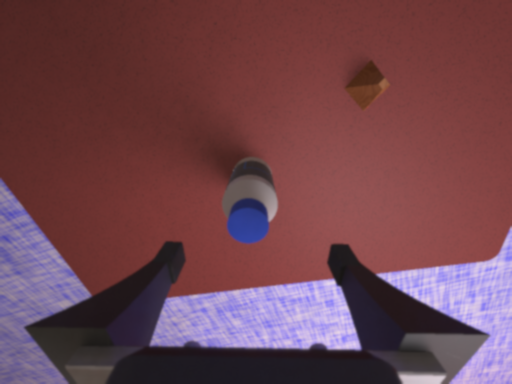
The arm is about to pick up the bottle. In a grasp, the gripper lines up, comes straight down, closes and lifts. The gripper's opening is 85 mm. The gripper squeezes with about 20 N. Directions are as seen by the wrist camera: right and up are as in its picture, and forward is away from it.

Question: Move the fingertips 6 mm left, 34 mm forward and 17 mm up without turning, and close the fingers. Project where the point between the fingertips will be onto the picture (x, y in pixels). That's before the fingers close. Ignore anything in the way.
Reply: (248, 216)

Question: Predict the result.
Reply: It's held firmly, and lifts cleanly.
